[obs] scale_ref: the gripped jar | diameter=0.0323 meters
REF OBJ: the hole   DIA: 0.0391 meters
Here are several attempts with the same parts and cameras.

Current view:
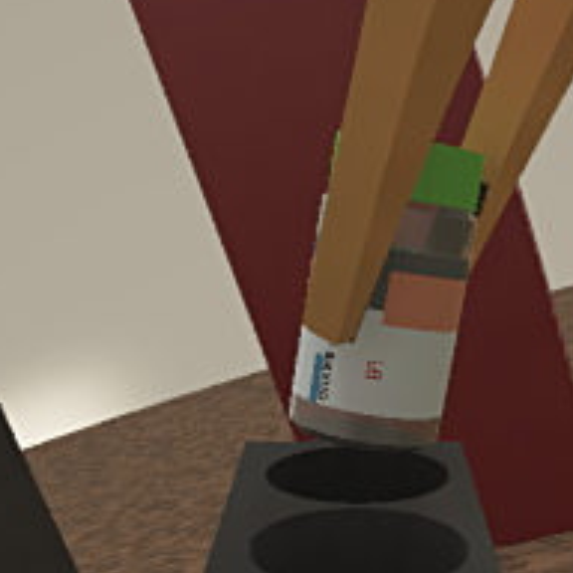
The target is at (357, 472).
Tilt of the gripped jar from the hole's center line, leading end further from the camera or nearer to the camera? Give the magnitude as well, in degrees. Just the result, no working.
Nearer, 4 deg
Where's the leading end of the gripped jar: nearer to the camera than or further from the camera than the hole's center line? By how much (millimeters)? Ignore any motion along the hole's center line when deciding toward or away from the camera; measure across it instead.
Further, 8 mm
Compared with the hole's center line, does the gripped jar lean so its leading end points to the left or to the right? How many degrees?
Left, 9 deg
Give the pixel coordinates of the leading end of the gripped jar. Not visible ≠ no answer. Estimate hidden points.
(361, 434)
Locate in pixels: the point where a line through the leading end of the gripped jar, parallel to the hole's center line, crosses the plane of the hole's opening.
(361, 461)

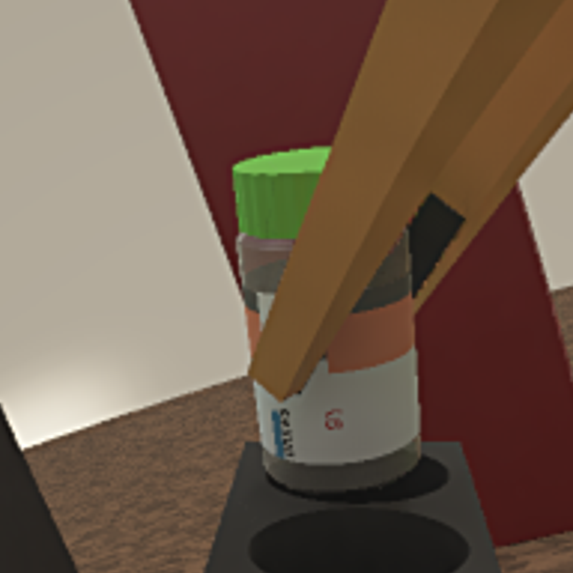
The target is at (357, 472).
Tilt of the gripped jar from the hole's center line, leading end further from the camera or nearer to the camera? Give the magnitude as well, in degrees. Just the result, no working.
Further, 7 deg
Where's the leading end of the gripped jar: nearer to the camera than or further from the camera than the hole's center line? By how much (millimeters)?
Nearer, 4 mm
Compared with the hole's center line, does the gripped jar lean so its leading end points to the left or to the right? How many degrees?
Right, 4 deg
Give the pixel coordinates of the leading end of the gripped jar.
(343, 464)
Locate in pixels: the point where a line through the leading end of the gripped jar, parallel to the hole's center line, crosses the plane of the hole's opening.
(343, 478)

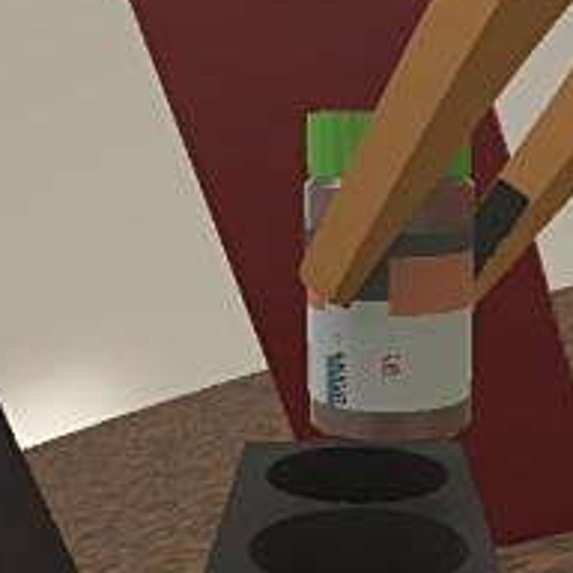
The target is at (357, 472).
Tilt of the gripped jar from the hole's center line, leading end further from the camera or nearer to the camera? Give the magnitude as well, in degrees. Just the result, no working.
Further, 1 deg
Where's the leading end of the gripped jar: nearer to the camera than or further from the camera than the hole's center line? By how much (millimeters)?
Nearer, 5 mm
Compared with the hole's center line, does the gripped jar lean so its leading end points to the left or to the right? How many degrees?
Right, 1 deg
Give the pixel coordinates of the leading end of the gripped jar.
(390, 426)
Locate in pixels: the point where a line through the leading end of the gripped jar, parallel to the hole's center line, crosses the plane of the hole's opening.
(389, 479)

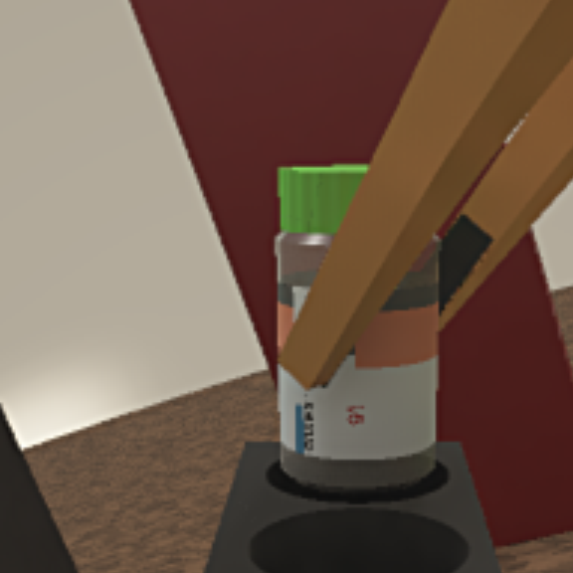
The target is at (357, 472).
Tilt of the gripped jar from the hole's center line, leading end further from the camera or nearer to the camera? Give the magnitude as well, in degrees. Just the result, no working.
0 deg
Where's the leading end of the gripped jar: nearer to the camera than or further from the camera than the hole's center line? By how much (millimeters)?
0 mm
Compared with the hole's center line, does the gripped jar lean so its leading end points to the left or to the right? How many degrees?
0 deg
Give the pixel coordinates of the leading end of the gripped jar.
(357, 471)
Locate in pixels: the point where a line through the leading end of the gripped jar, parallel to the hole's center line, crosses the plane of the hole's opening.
(357, 472)

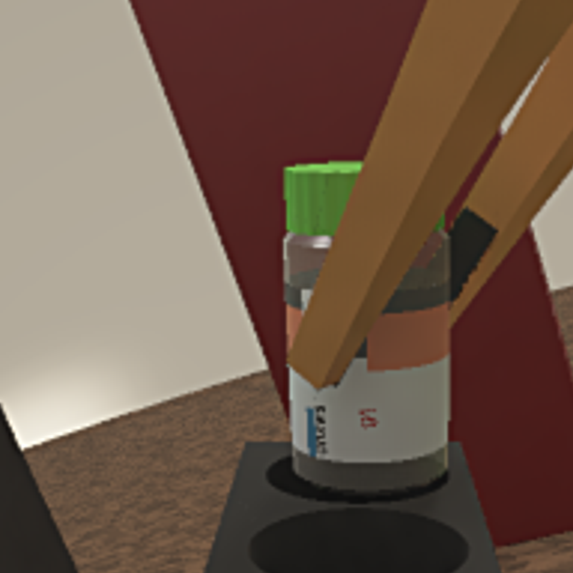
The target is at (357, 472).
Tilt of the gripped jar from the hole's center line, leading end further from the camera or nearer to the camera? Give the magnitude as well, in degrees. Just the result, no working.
Further, 2 deg
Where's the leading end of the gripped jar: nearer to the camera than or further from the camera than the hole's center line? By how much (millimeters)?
Nearer, 2 mm
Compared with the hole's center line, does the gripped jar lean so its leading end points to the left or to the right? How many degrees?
Right, 1 deg
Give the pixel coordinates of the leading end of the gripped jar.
(370, 471)
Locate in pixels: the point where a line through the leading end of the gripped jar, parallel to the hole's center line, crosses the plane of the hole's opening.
(370, 474)

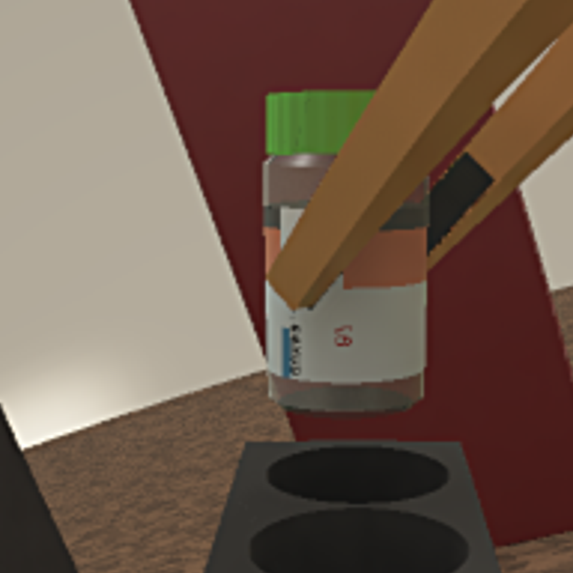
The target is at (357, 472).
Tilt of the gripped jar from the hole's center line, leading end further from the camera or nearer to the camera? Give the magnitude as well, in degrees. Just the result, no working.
0 deg
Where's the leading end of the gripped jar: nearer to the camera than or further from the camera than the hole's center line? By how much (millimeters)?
Further, 1 mm
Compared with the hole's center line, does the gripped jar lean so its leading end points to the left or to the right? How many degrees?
0 deg
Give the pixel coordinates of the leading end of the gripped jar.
(346, 401)
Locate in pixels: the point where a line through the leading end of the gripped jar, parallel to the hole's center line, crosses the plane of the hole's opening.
(346, 470)

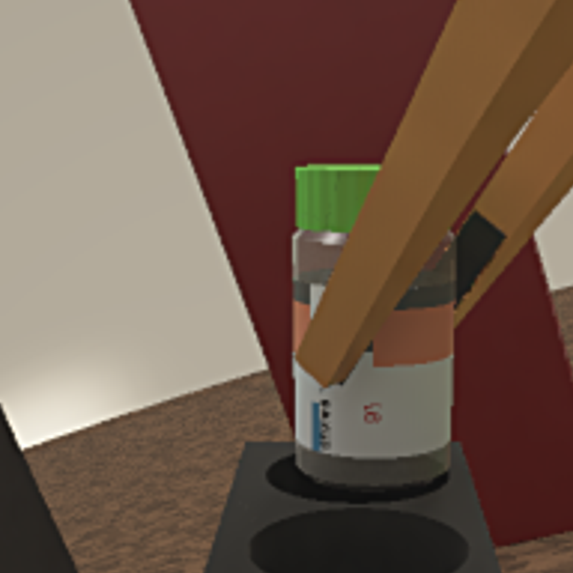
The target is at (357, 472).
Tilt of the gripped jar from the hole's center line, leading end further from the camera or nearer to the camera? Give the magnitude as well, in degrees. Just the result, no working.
0 deg
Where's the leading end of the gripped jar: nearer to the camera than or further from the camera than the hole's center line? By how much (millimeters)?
0 mm
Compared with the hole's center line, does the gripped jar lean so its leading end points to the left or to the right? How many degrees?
0 deg
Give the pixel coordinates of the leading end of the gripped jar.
(372, 469)
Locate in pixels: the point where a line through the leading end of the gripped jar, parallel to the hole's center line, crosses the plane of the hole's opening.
(372, 471)

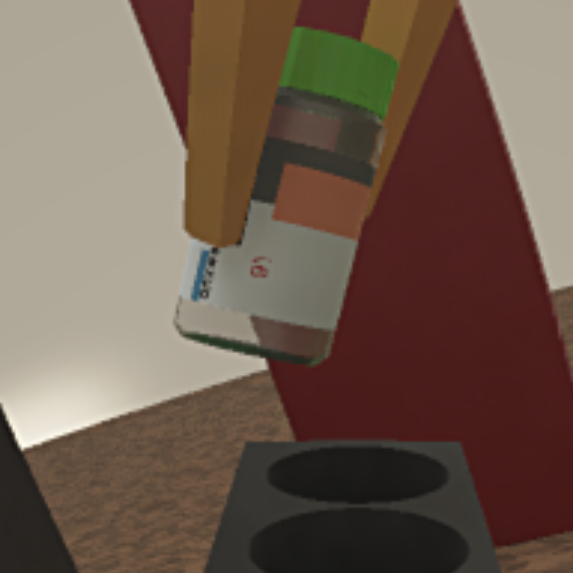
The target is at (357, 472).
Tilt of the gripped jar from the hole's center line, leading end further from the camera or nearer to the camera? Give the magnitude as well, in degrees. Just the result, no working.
Nearer, 7 deg
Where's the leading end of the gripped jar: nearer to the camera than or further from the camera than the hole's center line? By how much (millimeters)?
Nearer, 1 mm
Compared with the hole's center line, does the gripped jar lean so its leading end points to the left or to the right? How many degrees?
Left, 14 deg
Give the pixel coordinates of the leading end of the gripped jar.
(248, 348)
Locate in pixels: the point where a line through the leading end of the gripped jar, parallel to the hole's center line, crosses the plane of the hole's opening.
(252, 476)
